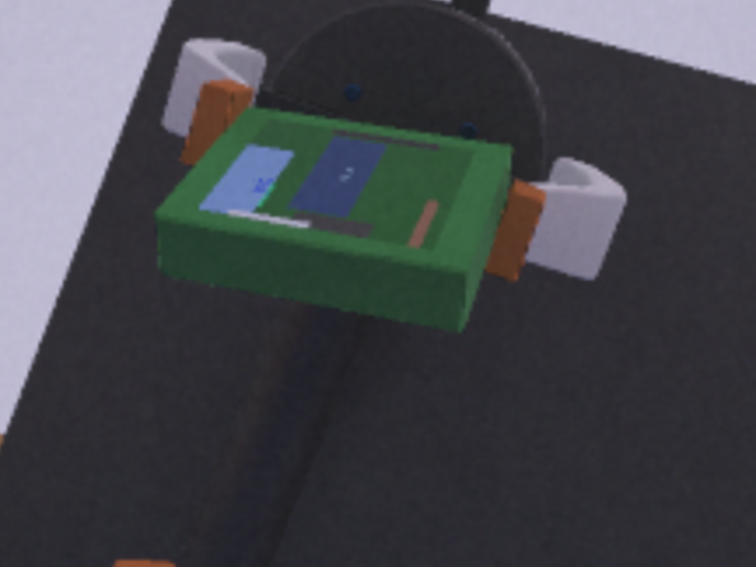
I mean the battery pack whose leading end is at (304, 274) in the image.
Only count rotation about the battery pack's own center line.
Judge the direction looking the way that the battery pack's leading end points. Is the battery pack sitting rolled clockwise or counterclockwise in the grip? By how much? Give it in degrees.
clockwise, 12°
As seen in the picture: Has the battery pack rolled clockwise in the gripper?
no
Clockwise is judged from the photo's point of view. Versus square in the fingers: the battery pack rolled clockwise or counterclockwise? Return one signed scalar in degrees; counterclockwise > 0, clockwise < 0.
12
